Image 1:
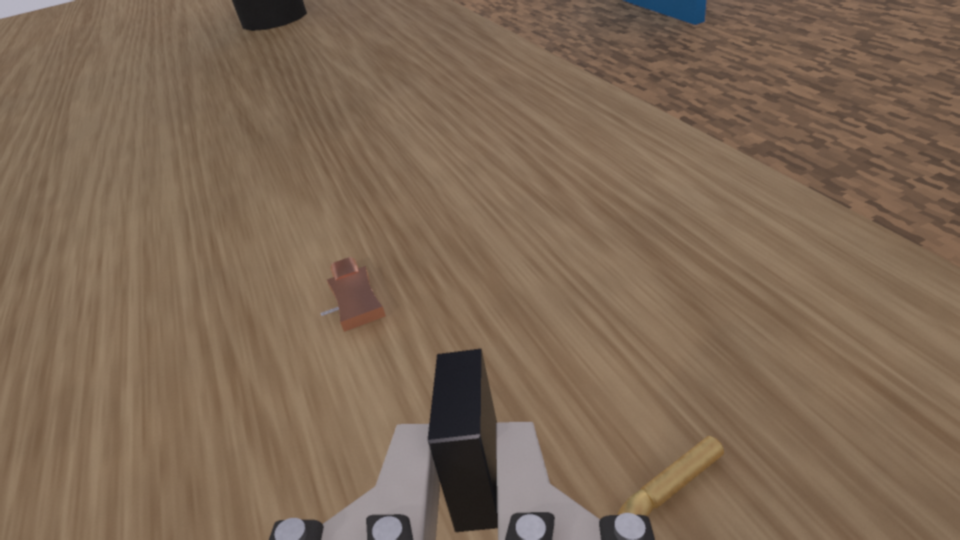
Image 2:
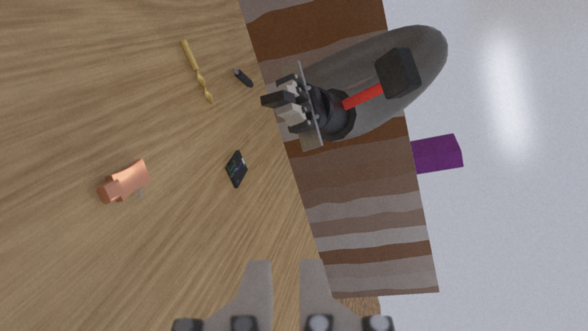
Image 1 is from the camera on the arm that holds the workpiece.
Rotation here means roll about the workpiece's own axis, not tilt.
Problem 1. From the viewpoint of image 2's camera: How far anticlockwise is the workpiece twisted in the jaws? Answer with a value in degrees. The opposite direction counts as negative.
-7
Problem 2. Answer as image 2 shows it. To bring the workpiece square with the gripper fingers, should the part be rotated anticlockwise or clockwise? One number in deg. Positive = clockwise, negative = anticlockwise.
-7
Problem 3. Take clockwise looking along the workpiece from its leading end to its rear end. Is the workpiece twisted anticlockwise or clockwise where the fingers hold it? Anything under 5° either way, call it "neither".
clockwise
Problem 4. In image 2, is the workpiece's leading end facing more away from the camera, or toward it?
toward
